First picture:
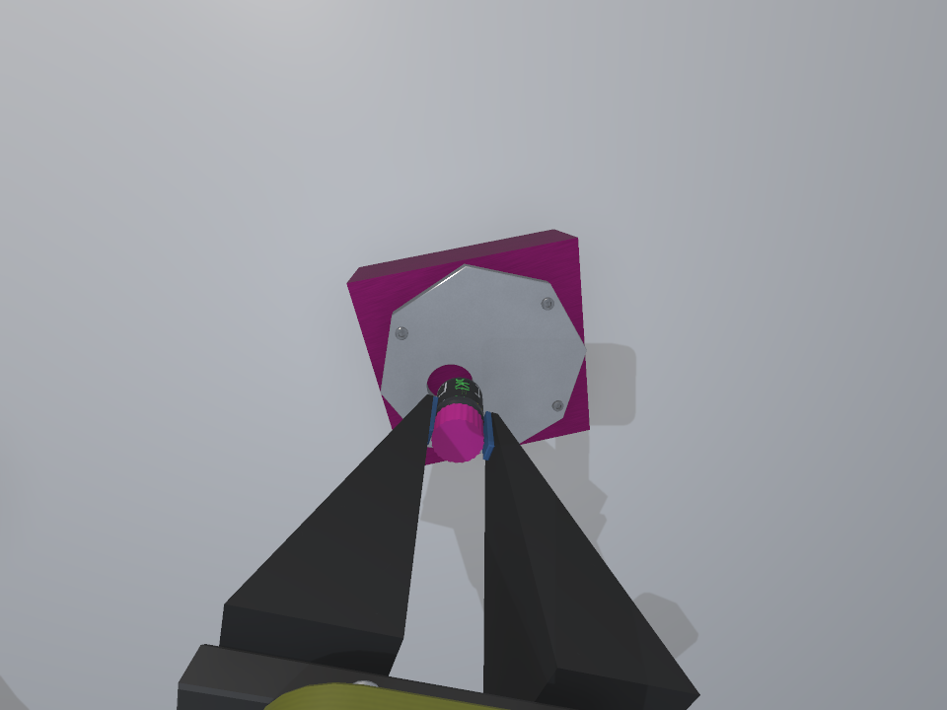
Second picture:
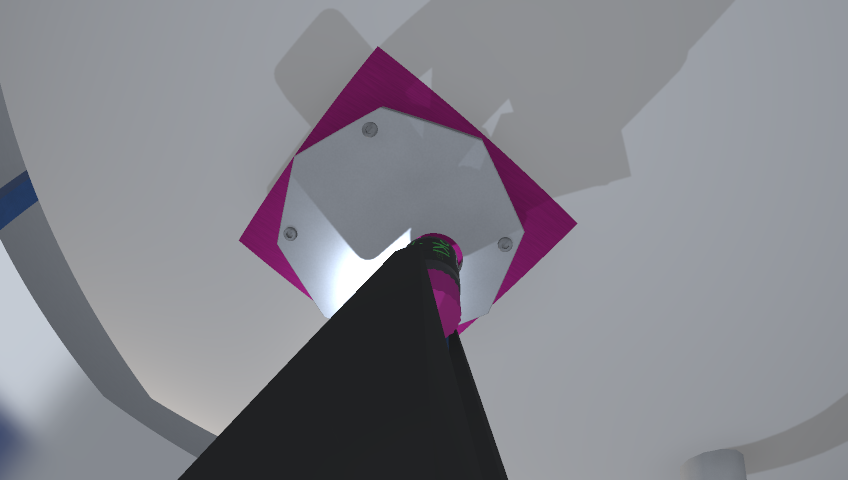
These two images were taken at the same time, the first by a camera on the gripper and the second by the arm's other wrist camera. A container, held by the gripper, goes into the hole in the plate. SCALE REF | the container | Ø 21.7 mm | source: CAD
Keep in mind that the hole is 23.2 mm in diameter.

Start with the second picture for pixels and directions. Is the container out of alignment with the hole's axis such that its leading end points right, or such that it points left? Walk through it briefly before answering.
Leading end at (429, 259)
10 mm back along its center line: (429, 272)
If it were straight, that would be at (427, 270)
The difference has a component of 2.0 px right
At about 2.75 px/mm, that's 2.0 / 2.75 = 0.7 mm
Its rear end leans asin(0.7 / 10) = 4° that way, so its leading end points left
Answer: left

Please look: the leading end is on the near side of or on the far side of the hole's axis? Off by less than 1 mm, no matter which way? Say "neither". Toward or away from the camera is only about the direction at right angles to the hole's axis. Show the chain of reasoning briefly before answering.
The second picture: leading end at (429, 259), hole at (434, 259)
The first picture: leading end at (459, 395), hole at (450, 385)
Let g be the gap along the axis, d the offset away from the second picture's camera, and s the offset to the right in the second picture
s ≈ -2.0 mm
In the second picture it looks 0.1 mm out along the axis: 0.42 g + 0.91 d + 0.01 s = 0.1
In the first picture it looks 5.4 mm out along the axis: 0.46 g - 0.7 d + 0.54 s = 5.4
Solving: g = 8.4 mm, d = -3.7 mm
Answer: near side

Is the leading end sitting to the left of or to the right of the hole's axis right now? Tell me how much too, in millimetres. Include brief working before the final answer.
Leading end at (429, 259), hole at (434, 259)
Gap along the axis ≈ 8.4 mm
Pushed straight in, it lands at (430, 250)
Its miss has a component of 5.0 px left
Scale that way ≈ 2.47 px/mm
Offset = 5.0 / 2.47 = 2.0 mm
Answer: left, 2.0 mm
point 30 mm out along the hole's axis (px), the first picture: (454, 418)
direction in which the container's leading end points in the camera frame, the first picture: [-0.01, -0.39, 0.92]
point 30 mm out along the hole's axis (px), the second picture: (429, 295)
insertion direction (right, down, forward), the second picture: [0.08, -0.37, 0.93]
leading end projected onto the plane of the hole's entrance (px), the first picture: (458, 387)

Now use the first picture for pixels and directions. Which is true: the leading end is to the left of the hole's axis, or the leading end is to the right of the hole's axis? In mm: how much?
right, 3.8 mm

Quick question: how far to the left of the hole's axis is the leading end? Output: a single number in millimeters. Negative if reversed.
-3.8
